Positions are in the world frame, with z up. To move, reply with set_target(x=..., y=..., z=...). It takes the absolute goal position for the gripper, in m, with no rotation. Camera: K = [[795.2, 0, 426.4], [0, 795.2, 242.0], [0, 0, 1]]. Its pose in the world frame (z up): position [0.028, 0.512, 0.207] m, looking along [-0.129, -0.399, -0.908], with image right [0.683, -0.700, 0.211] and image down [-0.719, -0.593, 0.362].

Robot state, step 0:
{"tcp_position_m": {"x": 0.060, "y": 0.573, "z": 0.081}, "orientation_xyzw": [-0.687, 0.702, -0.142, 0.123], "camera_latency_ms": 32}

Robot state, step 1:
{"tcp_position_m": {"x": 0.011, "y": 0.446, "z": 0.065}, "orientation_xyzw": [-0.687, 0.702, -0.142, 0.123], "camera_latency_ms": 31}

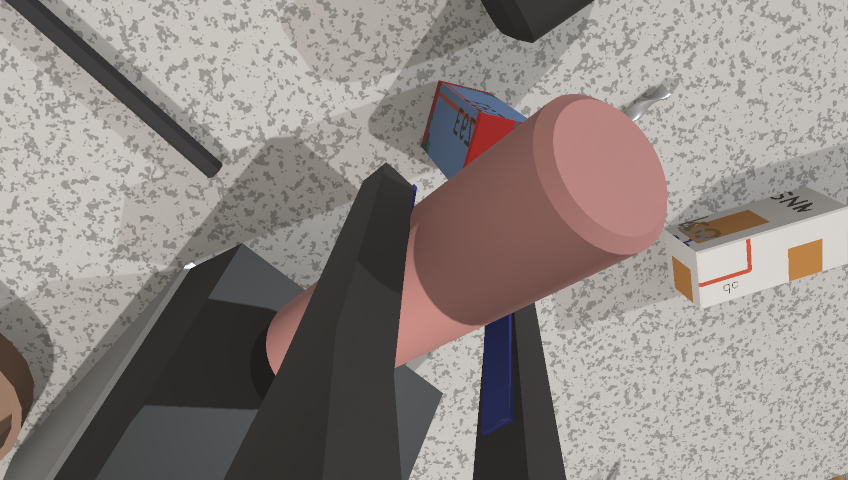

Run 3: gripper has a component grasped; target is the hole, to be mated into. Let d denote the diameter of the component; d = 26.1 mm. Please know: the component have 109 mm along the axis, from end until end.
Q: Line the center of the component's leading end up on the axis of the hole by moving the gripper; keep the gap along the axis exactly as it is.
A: set_target(x=0.010, y=0.443, z=0.066)

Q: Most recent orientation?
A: [-0.687, 0.702, -0.142, 0.123]

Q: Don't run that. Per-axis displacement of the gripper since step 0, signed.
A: {"x": -0.049, "y": -0.127, "z": -0.016}
